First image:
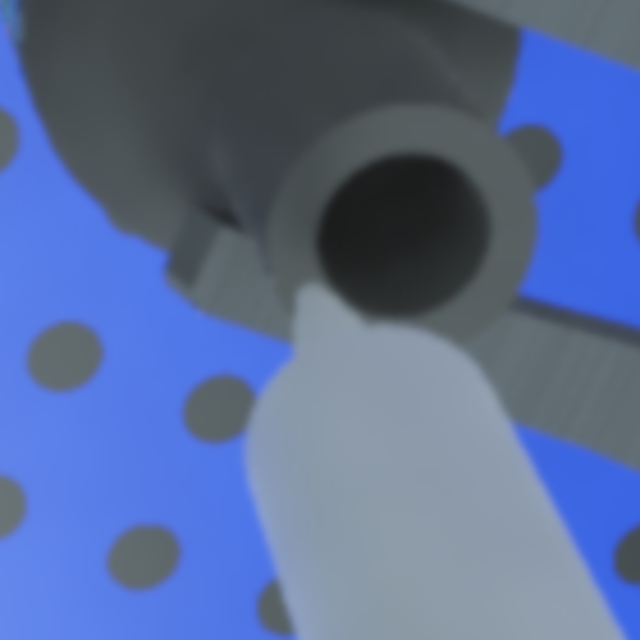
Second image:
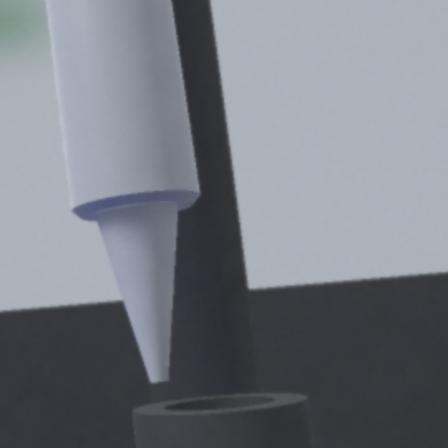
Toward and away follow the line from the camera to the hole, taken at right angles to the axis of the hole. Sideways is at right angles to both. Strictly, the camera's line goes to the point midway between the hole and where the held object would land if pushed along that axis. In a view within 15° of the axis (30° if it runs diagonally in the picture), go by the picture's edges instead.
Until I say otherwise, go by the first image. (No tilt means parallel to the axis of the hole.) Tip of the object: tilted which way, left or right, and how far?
2° to the right
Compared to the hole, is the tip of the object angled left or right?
Right.
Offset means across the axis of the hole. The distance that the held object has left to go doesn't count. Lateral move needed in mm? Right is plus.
7 mm
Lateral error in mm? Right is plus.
-7 mm
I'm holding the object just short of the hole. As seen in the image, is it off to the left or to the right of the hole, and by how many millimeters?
To the left, 7 mm
